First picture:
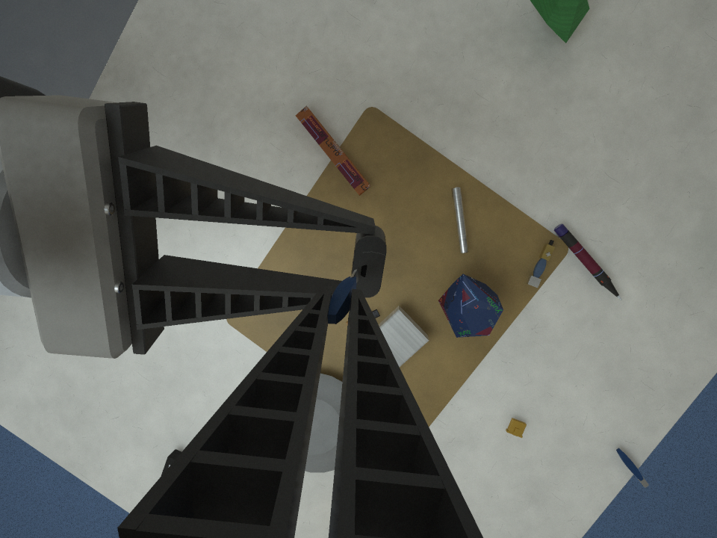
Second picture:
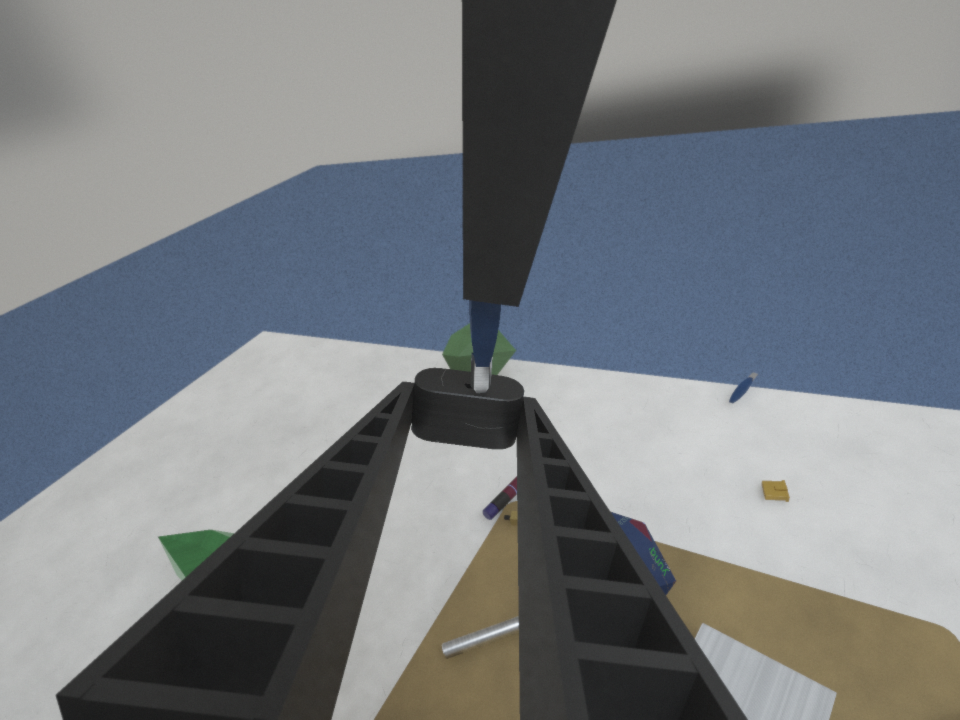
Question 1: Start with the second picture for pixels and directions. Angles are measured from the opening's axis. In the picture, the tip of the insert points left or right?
right
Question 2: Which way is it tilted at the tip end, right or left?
right
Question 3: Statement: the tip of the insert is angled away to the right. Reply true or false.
true
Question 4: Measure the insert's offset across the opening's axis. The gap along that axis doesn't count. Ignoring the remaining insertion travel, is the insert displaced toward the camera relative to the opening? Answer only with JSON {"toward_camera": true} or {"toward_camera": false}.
{"toward_camera": true}
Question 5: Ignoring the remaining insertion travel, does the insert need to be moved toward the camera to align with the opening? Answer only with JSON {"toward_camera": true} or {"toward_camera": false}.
{"toward_camera": false}
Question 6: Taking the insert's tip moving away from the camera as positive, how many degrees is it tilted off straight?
9.3°
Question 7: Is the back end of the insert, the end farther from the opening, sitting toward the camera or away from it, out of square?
Toward the camera
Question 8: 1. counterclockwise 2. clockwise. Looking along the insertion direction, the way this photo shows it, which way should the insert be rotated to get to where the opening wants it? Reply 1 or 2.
2
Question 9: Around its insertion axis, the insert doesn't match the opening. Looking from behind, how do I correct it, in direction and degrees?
Clockwise by 9.6°
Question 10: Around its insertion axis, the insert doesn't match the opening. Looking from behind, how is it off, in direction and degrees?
Counter-clockwise by 9.6°
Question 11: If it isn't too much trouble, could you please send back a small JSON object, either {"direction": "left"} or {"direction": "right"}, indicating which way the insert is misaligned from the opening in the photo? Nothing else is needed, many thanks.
{"direction": "right"}
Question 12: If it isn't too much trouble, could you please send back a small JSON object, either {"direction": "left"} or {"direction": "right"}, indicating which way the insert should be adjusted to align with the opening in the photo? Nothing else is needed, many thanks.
{"direction": "left"}
